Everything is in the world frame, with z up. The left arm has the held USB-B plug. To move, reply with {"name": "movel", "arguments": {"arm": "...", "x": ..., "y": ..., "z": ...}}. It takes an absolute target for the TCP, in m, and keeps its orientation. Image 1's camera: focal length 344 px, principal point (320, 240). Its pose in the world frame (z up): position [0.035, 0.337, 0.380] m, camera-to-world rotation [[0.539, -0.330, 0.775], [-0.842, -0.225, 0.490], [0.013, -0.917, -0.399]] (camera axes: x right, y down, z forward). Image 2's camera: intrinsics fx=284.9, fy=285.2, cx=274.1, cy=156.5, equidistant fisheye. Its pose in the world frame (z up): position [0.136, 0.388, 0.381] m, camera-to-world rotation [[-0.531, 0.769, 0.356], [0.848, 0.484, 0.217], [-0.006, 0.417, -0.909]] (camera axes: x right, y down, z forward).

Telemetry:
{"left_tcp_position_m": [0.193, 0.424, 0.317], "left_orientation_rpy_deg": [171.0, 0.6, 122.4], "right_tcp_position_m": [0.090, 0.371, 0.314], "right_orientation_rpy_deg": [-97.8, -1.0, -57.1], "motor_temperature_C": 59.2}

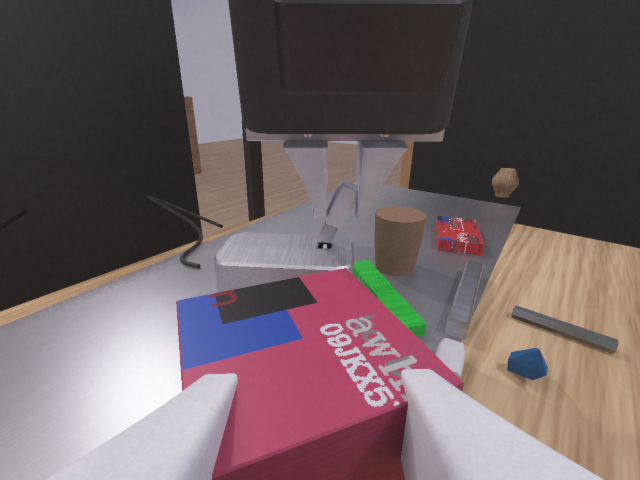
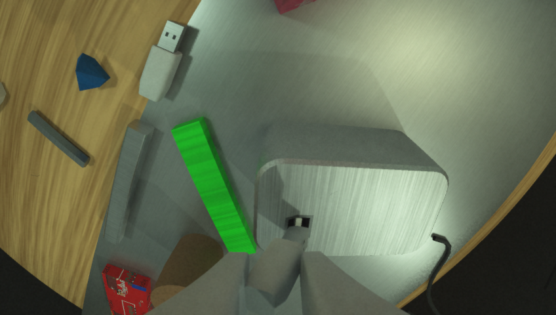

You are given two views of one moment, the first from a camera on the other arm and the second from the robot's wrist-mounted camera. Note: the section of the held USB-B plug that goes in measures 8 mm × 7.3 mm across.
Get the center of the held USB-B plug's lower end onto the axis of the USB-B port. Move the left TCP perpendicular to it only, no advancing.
{"name": "movel", "arguments": {"arm": "left", "x": 0.192, "y": 0.424, "z": 0.317}}

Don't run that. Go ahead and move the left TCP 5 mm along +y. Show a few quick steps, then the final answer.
Now at [0.193, 0.424, 0.317]
Move by [0.000, 0.005, 0.000]
x: 0.193 + 0.000 = 0.193
y: 0.424 + 0.005 = 0.429
z: 0.317 + 0.000 = 0.317
Answer: {"name": "movel", "arguments": {"arm": "left", "x": 0.193, "y": 0.429, "z": 0.317}}
